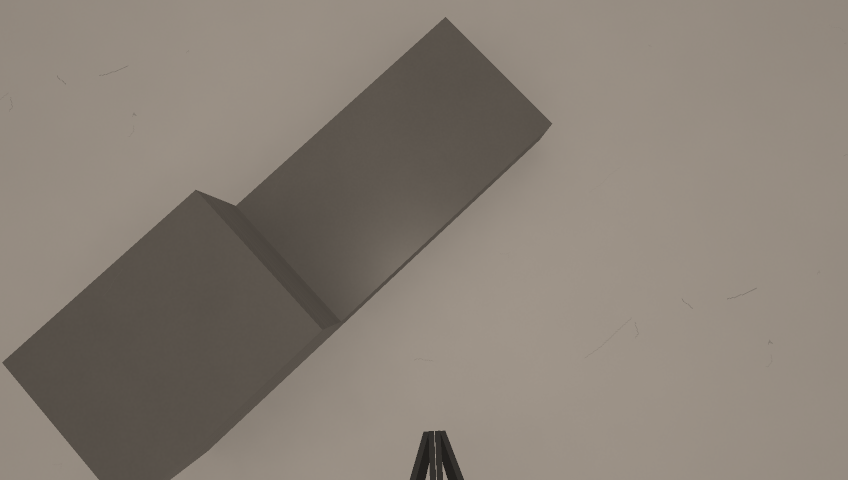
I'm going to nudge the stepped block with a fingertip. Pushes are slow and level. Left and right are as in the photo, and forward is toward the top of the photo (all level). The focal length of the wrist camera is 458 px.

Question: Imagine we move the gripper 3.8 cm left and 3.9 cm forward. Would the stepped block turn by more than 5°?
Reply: No.
